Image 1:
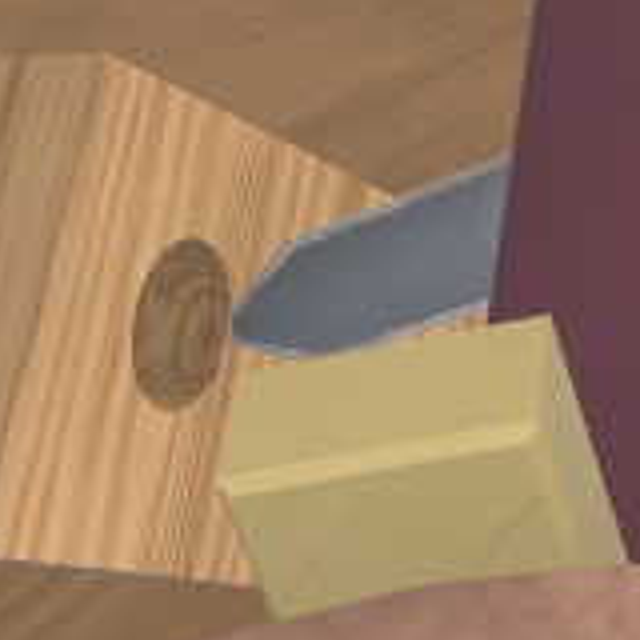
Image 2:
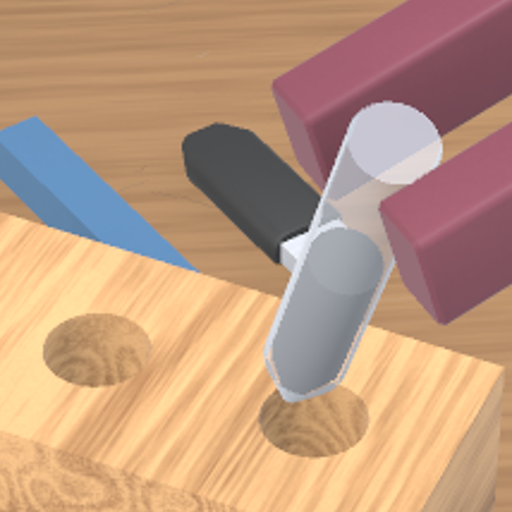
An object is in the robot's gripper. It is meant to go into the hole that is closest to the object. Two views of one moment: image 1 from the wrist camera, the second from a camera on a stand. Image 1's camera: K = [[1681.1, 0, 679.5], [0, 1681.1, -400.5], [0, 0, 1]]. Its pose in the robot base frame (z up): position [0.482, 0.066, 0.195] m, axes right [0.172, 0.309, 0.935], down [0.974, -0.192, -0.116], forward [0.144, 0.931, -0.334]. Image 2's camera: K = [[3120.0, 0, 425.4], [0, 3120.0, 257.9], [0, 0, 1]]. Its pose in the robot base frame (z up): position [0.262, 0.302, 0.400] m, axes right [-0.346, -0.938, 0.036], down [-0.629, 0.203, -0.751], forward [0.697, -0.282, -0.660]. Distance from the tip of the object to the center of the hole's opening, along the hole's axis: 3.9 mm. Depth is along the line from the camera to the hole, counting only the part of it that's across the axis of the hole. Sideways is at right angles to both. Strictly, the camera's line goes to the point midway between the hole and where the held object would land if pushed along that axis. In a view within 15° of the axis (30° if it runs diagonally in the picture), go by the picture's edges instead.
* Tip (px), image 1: (235, 327)
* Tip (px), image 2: (291, 393)
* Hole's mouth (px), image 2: (313, 418)
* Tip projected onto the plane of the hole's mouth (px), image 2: (291, 412)
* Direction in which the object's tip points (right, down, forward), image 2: [-0.23, 0.50, 0.84]
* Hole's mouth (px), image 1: (183, 323)
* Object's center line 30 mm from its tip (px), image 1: (451, 248)
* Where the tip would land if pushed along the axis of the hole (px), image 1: (203, 326)
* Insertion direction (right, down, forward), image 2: [-0.04, 0.75, 0.66]
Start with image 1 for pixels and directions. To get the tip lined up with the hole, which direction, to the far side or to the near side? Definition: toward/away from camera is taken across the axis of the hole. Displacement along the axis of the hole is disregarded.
Near side
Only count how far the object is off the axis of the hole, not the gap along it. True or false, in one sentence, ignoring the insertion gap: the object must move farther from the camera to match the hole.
False, it must not move farther from the camera.
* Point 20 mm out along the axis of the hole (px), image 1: (356, 329)
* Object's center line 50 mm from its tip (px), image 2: (363, 218)
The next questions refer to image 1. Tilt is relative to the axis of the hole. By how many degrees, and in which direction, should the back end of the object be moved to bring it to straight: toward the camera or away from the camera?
16°, away from the camera
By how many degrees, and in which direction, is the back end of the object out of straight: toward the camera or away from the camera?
16°, toward the camera
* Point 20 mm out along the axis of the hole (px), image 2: (315, 316)
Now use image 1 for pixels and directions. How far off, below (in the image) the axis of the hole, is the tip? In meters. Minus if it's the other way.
0.0002
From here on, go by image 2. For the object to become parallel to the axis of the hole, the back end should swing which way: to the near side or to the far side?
Far side
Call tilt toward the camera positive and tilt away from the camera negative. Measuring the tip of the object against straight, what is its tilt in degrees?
-18°
